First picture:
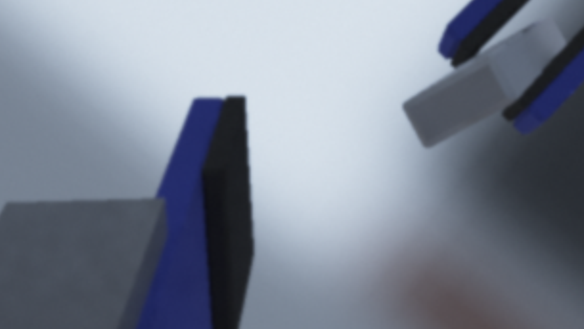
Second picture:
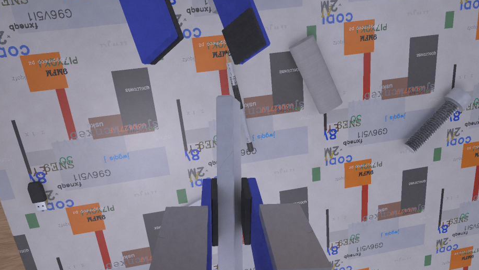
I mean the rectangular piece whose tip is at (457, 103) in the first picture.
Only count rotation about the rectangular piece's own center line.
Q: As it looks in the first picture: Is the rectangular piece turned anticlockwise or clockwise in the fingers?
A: Clockwise
